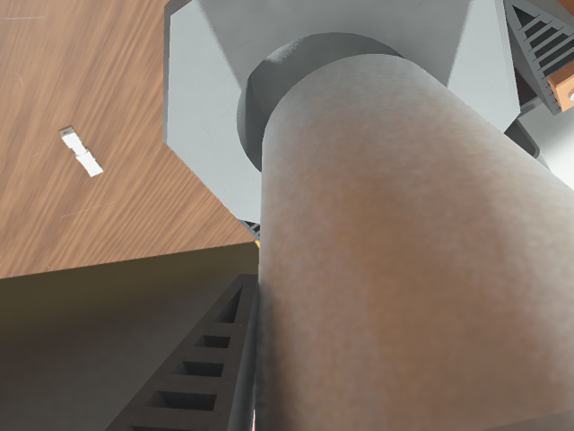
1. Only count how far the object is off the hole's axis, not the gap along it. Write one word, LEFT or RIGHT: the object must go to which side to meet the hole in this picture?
LEFT
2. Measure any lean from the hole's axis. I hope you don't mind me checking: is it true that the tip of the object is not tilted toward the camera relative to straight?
No
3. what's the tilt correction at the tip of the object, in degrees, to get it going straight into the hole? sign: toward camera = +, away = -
-4.2°
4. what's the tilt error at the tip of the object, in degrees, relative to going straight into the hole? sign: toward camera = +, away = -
+4.2°
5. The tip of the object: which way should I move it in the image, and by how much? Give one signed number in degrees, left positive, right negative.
-12.0°
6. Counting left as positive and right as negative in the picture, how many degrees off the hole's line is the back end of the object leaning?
-12.0°
